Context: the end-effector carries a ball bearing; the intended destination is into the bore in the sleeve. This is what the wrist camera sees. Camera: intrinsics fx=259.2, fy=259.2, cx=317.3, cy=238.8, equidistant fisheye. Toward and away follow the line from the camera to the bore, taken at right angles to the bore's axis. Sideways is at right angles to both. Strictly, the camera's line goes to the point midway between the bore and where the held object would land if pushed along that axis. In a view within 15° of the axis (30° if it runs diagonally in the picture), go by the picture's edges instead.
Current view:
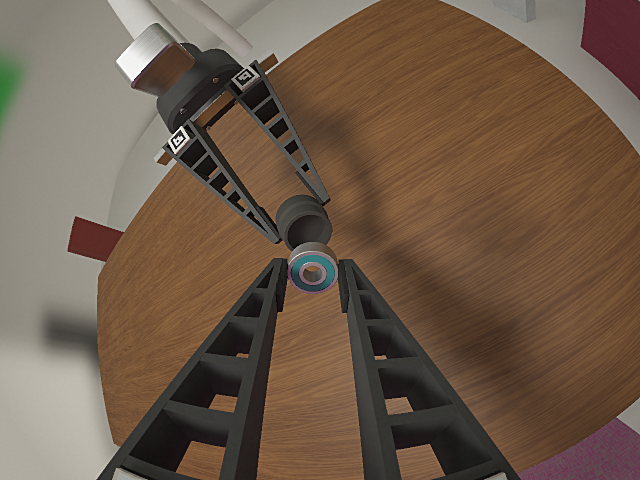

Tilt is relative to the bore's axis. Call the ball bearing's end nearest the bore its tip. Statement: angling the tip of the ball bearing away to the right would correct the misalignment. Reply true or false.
false

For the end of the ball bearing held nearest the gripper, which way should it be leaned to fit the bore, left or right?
right

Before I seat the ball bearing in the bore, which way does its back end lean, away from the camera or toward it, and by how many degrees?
Toward the camera, by 11 degrees.

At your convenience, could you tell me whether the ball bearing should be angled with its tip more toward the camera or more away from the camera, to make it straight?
Toward

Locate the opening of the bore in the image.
[308, 234]

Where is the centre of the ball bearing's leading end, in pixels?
[312, 263]

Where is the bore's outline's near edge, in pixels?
[300, 217]

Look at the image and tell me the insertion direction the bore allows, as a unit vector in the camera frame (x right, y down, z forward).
[-0.28, -0.50, 0.82]

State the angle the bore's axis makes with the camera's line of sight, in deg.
33 degrees

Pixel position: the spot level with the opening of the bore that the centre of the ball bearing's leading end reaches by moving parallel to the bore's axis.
[300, 236]

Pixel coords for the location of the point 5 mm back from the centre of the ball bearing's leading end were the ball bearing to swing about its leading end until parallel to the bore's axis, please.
[315, 269]

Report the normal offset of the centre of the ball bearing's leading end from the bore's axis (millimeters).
5 mm
